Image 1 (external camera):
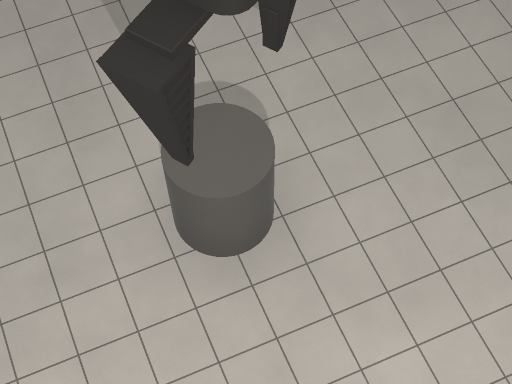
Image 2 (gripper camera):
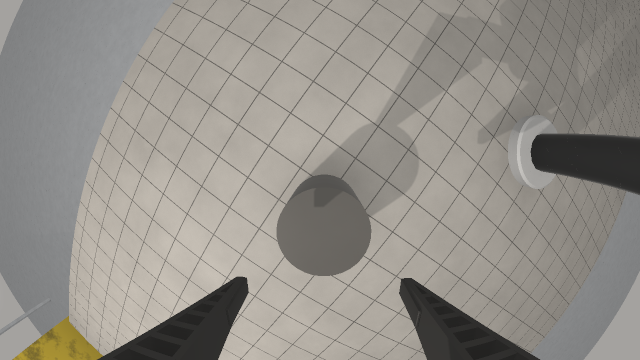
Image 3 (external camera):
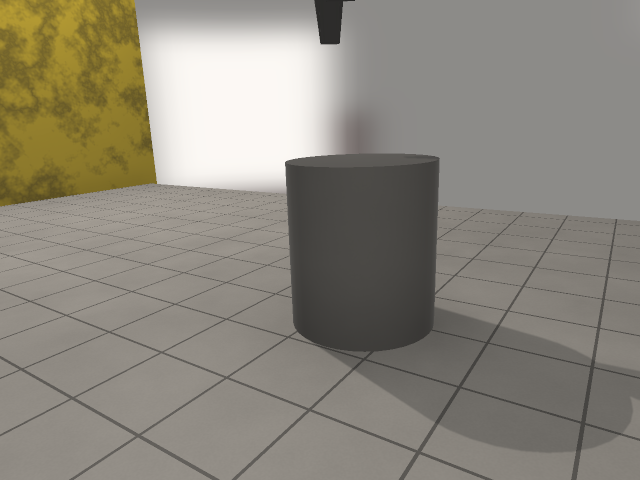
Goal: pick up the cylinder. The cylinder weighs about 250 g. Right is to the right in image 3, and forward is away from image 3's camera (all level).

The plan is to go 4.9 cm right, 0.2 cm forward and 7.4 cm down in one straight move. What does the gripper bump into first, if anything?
Nothing
